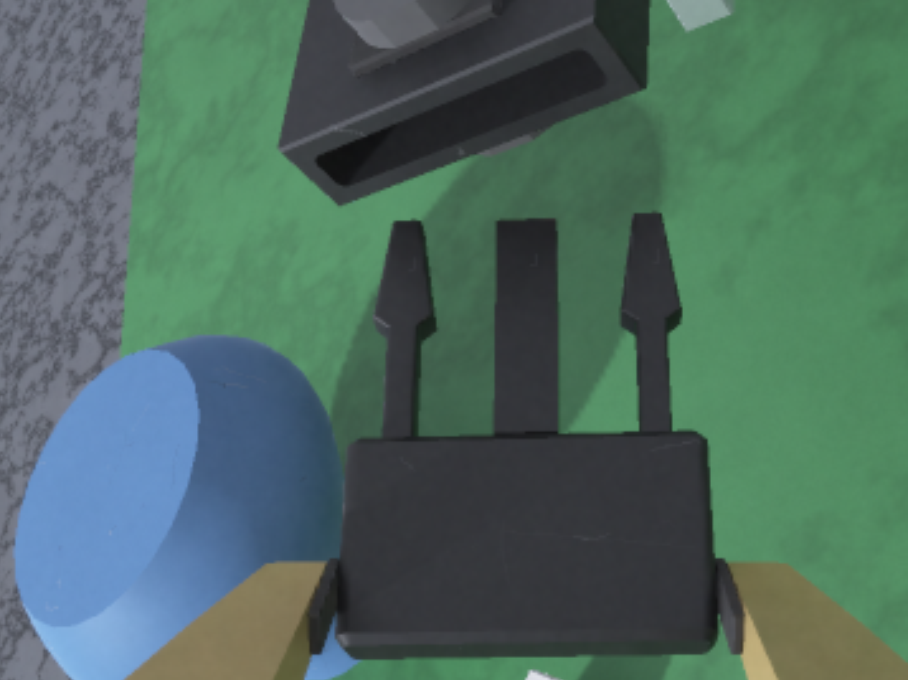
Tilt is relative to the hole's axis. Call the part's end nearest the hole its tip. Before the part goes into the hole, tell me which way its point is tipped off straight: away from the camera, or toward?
Toward
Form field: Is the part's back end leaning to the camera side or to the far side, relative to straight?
The back end leans 5.5° to the far side.
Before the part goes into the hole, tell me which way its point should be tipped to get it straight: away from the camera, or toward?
Away
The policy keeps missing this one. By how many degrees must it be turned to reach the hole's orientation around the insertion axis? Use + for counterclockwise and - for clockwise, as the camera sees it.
28.7°
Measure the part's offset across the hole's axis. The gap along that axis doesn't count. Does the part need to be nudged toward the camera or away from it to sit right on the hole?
Toward it
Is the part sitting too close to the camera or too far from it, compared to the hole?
Too far
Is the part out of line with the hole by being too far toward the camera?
No
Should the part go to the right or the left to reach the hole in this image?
The left
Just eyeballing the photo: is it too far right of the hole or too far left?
It's too far right.
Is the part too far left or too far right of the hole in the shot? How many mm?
Right, 9.7 mm
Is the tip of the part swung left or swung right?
It's swung left.
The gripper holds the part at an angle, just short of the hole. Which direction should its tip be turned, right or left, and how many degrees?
Right, 4.4 degrees
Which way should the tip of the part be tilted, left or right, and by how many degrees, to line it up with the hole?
Right, 4.4 degrees
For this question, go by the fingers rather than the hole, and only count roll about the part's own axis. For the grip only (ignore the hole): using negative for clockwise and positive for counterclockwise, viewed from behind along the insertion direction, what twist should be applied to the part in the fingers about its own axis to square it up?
-3.2°
